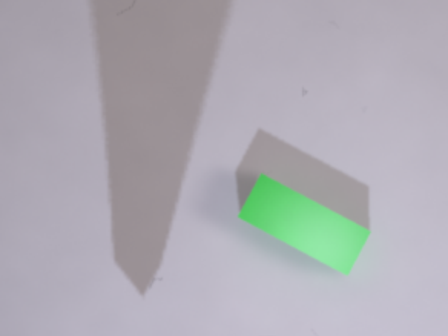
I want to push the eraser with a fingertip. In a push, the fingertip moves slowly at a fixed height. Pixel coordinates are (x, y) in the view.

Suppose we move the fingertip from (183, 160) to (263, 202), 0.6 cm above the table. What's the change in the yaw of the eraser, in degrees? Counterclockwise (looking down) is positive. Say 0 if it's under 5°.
0

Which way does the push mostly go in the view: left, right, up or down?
right
